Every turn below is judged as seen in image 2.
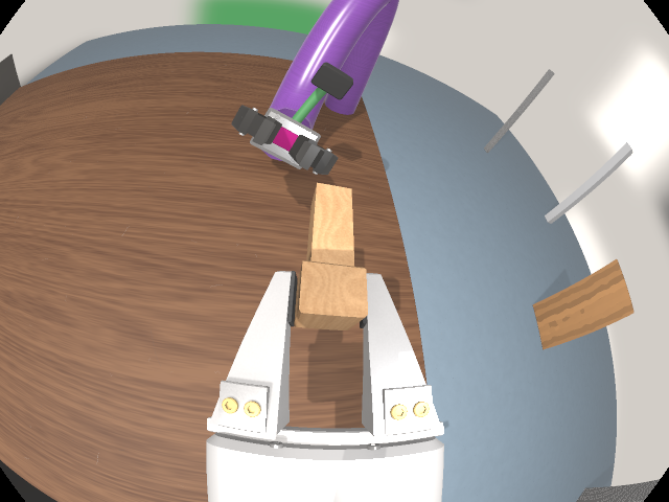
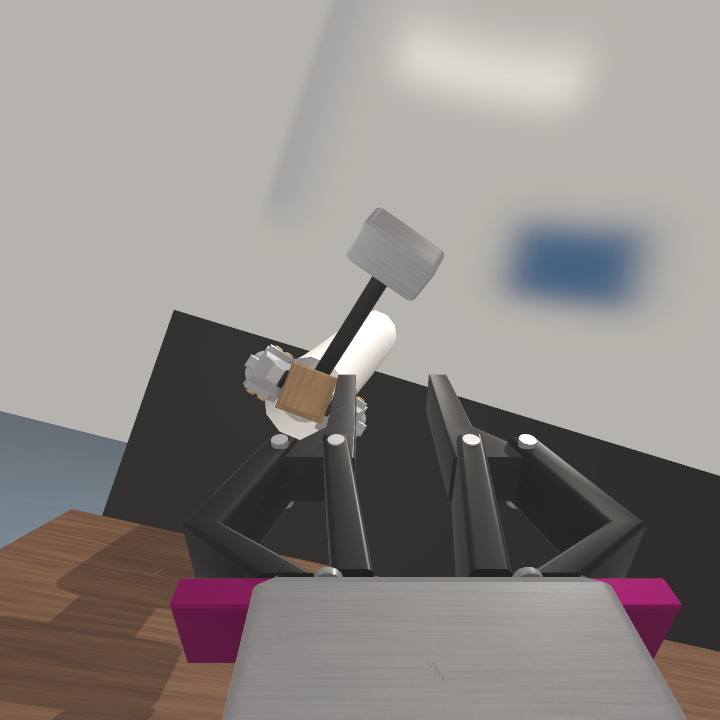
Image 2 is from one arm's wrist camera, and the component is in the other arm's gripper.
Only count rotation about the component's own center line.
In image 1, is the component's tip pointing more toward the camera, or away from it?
Away
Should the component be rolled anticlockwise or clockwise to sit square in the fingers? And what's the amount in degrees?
Clockwise, 11 degrees
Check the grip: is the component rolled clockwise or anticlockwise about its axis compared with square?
Anticlockwise
